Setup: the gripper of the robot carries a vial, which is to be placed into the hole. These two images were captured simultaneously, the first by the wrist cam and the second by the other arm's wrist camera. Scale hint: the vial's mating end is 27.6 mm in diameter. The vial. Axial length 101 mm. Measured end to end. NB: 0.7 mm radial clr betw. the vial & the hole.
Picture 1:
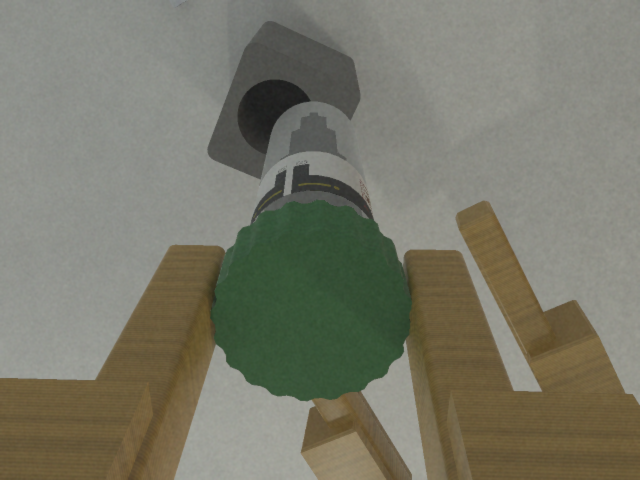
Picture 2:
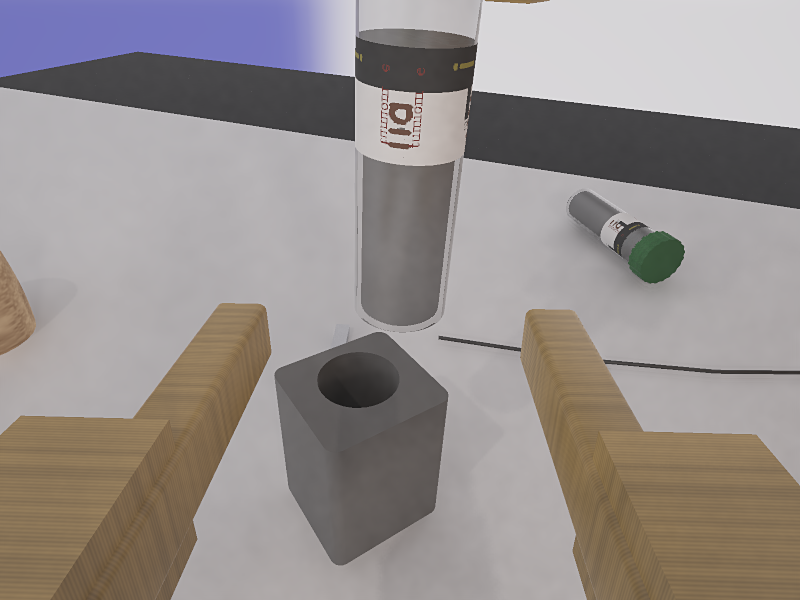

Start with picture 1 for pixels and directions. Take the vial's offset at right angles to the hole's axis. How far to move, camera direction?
4.3 mm away from the camera.

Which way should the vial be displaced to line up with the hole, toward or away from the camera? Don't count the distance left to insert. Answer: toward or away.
away

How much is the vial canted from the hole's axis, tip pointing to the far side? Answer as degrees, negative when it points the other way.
0

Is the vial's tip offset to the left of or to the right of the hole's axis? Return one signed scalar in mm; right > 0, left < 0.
14.0

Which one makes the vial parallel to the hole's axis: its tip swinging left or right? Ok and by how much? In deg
right, 1 deg
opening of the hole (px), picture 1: [276, 118]
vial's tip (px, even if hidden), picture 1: [313, 144]
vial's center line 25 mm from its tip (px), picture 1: [313, 171]
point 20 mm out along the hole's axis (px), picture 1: [271, 134]
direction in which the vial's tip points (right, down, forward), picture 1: [-0.01, -0.44, 0.90]
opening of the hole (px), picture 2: [358, 378]
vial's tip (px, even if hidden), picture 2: [399, 307]
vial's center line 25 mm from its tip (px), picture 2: [404, 234]
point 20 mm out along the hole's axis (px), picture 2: [358, 333]
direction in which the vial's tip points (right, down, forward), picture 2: [-0.05, 0.83, 0.56]
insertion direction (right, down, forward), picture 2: [-0.04, 0.83, 0.55]
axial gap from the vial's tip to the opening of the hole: 35.3 mm
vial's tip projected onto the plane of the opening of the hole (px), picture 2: [395, 392]
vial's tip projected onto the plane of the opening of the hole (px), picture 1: [315, 115]

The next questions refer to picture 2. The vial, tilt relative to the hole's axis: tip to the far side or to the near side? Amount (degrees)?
far side, 1 deg

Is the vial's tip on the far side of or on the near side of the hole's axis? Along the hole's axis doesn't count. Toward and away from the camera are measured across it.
near side

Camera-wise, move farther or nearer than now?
Farther
